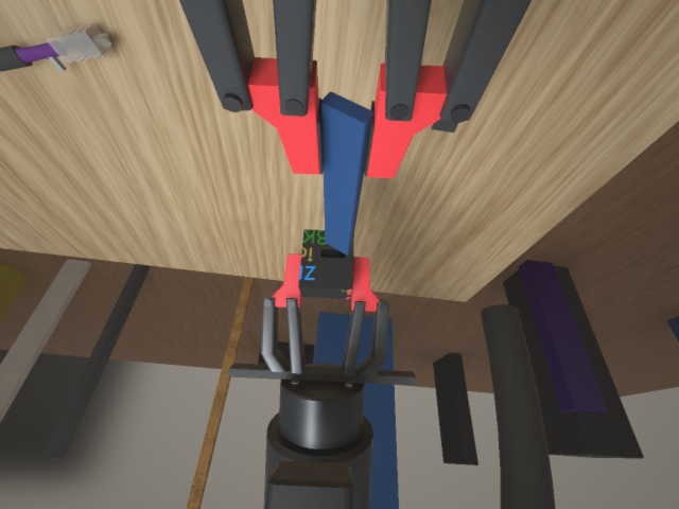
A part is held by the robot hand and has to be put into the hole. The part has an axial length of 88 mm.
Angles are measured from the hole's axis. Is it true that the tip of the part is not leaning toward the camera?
No

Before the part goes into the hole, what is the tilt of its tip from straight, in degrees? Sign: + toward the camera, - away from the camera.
+2°

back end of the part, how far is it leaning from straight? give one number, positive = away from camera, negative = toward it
+2°

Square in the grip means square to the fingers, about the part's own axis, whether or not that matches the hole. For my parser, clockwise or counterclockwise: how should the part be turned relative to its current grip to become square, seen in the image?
counterclockwise

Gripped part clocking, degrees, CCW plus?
-30°

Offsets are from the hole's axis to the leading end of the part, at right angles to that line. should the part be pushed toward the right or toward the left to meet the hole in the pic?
toward the left

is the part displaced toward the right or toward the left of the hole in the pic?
toward the right

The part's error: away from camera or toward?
Toward the camera.

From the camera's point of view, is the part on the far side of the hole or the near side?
The near side

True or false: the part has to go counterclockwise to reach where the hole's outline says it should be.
True.

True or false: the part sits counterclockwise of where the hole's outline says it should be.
False.
